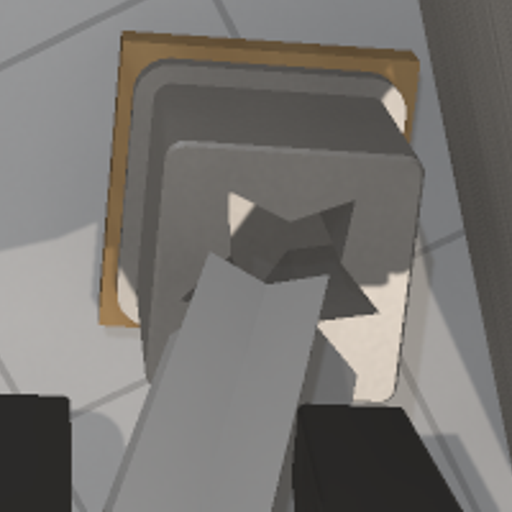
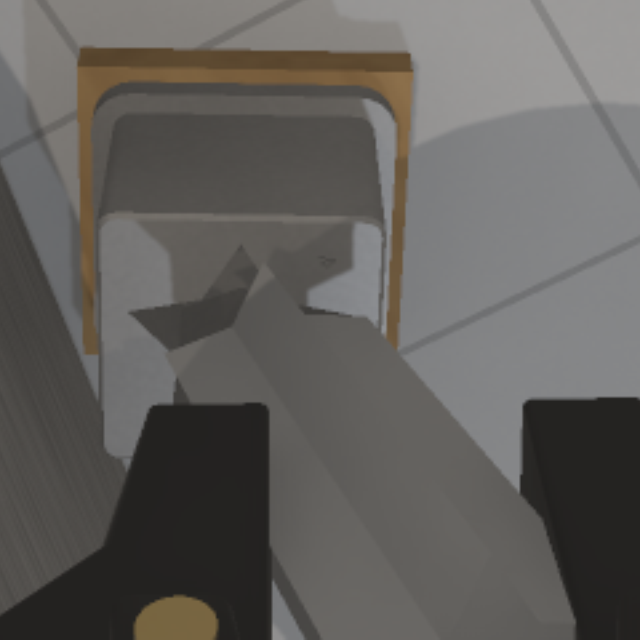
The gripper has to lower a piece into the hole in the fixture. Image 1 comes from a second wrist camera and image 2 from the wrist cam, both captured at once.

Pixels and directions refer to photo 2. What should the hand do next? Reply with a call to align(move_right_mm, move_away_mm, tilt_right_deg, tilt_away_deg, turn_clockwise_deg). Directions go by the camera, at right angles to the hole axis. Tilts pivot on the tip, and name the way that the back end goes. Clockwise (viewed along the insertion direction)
align(-2.5, 2.4, -17, 12, 2)
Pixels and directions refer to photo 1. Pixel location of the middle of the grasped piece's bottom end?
[263, 330]
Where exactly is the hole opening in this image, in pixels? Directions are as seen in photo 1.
[283, 276]
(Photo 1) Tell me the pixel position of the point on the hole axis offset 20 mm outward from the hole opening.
[320, 387]
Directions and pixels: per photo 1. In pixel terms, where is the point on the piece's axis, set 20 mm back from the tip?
[216, 488]
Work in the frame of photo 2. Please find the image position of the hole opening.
[239, 343]
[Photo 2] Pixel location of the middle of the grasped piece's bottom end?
[268, 367]
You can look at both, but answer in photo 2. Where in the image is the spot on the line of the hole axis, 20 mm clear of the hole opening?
[234, 514]
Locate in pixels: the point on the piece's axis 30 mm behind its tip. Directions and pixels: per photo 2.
[407, 570]
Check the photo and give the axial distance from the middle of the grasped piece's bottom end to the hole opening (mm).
6.1 mm
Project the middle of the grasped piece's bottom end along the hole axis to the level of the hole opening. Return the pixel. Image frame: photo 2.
[268, 320]
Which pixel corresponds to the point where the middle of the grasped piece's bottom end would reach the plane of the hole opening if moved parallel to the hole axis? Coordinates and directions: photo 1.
[254, 298]
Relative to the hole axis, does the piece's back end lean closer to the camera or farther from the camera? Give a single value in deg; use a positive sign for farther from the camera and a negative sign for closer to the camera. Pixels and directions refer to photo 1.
+5
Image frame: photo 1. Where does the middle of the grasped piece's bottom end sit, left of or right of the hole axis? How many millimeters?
left, 3.2 mm
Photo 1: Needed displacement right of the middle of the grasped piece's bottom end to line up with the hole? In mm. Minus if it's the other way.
+3.2
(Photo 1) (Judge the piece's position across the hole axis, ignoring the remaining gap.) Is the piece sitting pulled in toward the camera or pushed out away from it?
Pushed out away from the camera, 1.3 mm.
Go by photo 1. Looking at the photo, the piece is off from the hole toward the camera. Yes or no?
No
